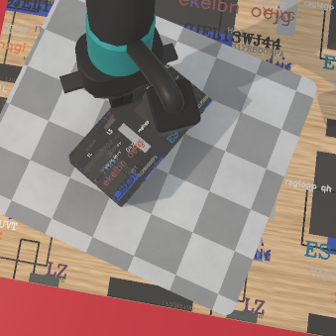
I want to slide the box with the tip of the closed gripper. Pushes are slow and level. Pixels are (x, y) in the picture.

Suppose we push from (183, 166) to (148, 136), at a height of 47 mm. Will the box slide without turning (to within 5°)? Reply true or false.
true
